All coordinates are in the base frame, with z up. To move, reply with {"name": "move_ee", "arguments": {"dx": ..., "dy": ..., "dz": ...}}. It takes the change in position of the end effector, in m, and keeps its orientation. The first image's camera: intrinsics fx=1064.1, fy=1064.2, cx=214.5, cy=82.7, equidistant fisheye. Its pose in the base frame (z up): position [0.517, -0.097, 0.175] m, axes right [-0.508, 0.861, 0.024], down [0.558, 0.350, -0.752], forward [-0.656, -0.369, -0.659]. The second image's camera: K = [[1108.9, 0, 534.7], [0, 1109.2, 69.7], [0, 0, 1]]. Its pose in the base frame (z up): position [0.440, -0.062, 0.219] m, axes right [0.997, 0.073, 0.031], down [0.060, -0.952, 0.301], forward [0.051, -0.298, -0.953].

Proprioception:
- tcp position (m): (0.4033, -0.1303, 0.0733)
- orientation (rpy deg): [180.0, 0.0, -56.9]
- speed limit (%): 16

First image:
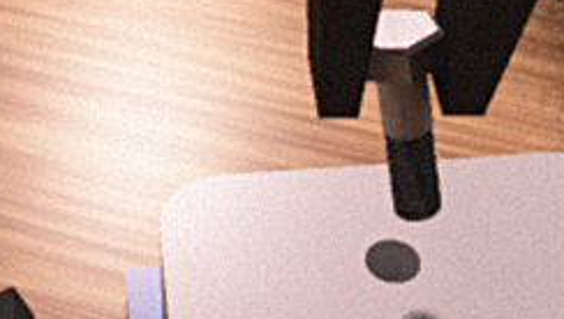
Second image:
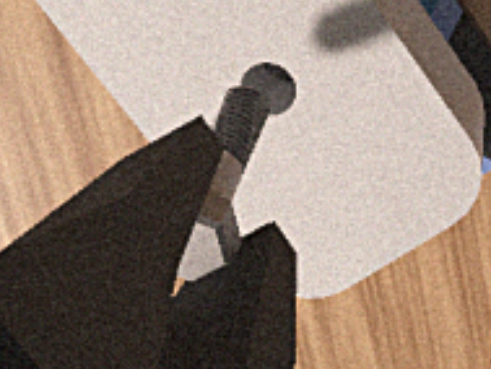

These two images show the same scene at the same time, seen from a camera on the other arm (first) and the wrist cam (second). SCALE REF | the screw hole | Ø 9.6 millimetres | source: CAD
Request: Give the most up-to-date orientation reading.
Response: [180.0, 0.0, -56.9]
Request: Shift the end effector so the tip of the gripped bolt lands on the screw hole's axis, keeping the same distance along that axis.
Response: {"name": "move_ee", "arguments": {"dx": 0.0009, "dy": -0.0018, "dz": 0.0000}}
